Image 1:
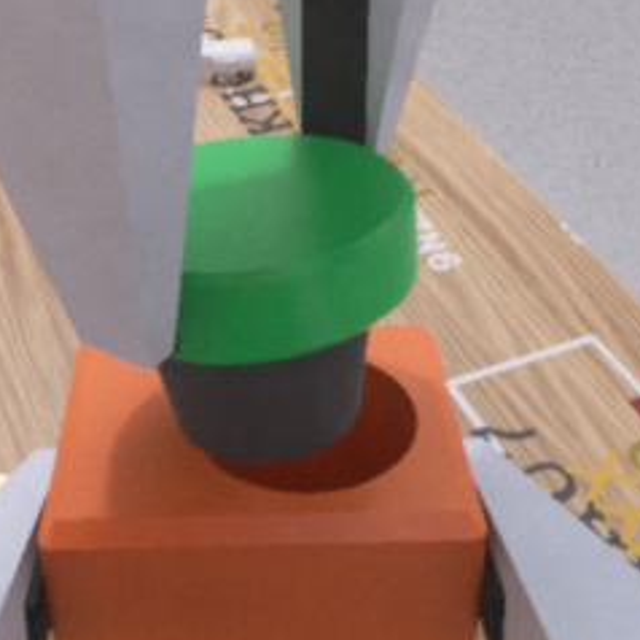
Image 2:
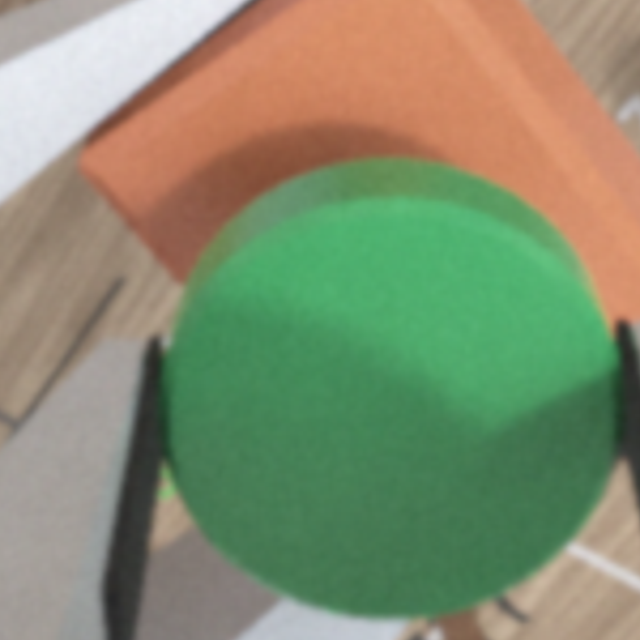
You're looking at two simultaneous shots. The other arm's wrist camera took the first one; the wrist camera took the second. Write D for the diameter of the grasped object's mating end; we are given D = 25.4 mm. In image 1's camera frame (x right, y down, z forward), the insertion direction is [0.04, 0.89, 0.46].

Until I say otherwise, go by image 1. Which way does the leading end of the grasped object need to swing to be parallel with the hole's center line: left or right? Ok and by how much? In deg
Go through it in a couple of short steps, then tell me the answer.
Leading end at (267, 405)
20 mm back along its center line: (249, 248)
If it were straight, that would be at (263, 253)
The difference has a component of 14.7 px left
At about 9.4 px/mm, that's 14.7 / 9.4 = 1.6 mm
Its tail end leans asin(1.6 / 20) = 5° that way, so its leading end points right
=> 5° left

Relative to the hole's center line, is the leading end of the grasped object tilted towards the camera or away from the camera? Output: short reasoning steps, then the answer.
If it were straight, the grasped object would be seen about 52° from end-on
It's seen about 55° from end-on
Its tail end leans 55 - 52 = 3° away from the camera, so its leading end points towards the camera
=> Towards

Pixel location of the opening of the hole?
(303, 415)

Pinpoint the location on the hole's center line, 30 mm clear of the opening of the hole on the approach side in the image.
(302, 181)

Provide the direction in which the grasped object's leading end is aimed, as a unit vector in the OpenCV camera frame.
[0.11, 0.91, 0.40]

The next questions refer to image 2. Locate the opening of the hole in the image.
(416, 291)

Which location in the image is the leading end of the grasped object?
(385, 273)

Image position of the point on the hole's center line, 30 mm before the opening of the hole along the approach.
(430, 498)

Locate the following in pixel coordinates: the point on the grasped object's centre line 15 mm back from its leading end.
(389, 351)

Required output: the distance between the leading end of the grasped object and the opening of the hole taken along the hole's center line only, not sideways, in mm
1.9

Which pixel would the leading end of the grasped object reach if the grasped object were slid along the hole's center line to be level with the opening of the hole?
(385, 262)

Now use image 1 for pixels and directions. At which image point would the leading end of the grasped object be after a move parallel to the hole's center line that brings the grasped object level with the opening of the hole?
(268, 418)

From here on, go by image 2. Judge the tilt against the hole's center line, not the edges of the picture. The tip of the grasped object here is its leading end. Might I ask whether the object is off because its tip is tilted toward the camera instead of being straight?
No

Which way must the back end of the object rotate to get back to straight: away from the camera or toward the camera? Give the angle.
Away from the camera, 5°
